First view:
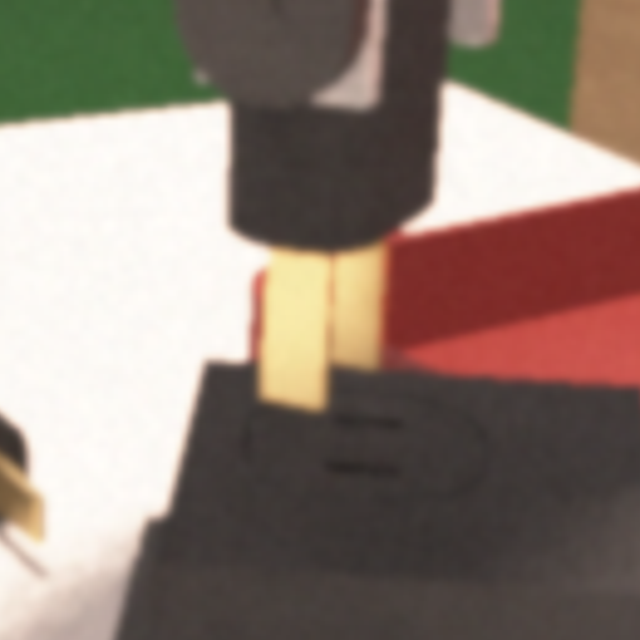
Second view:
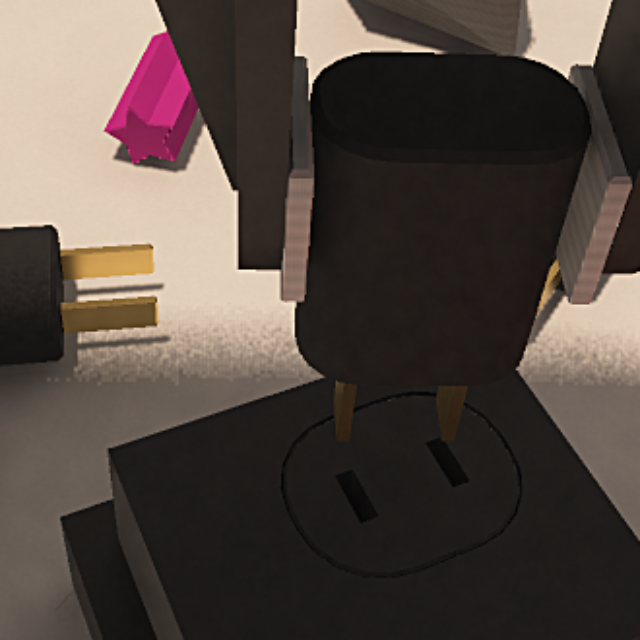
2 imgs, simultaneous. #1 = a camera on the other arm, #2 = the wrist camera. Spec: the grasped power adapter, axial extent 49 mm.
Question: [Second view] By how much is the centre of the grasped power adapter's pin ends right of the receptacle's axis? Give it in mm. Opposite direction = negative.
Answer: -2.5

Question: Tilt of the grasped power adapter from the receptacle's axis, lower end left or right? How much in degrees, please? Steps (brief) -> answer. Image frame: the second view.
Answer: Lower end at (392, 421)
30 mm back along its center line: (424, 249)
If it were straight, that would be at (424, 249)
The difference has a component of 0.0 px left
At about 9.75 px/mm, that's 0.0 / 9.75 = 0.0 mm
Its top leans asin(0.0 / 30) = 0° that way
=> 0°

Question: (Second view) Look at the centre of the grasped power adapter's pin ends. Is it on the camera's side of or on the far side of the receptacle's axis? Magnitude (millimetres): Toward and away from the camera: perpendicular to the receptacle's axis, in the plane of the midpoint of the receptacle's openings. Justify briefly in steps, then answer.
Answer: The second view: lower end at (392, 421), receptacle at (402, 478)
The first view: lower end at (322, 383), receptacle at (364, 444)
Let g be the gap along the axis, d the offset away from the second view's camera, and s the offset to the right in the second view
s ≈ -2.5 mm
In the second view it looks 6.4 mm out along the axis: 0.56 g + 0.83 d + 0.01 s = 6.4
In the first view it looks 5.7 mm out along the axis: 0.93 g + 0.22 d + 0.29 s = 5.7
Solving: g = 6.0 mm, d = 3.7 mm
=> far side, 3.7 mm

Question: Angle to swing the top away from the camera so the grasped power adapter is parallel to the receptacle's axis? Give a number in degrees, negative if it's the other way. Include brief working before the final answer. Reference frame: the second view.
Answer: If it were straight, the grasped power adapter would be seen about 37° from end-on
It's seen about 37° from end-on
Its top leans 37 - 37 = 0°
=> 0

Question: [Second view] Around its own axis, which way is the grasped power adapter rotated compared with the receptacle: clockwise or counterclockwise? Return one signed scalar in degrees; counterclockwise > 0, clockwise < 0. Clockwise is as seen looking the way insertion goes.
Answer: -22
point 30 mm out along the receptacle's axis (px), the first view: (383, 145)
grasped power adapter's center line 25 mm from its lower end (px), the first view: (336, 131)
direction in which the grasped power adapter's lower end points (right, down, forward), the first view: [-0.05, 0.88, 0.47]
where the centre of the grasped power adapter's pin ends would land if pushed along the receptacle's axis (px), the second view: (387, 449)
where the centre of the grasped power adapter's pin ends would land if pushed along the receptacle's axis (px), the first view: (319, 440)

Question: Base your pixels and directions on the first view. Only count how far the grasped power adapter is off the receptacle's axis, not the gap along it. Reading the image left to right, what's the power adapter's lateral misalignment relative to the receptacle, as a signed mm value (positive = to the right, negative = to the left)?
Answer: -4.5 mm

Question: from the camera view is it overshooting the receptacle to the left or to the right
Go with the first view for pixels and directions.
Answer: to the left
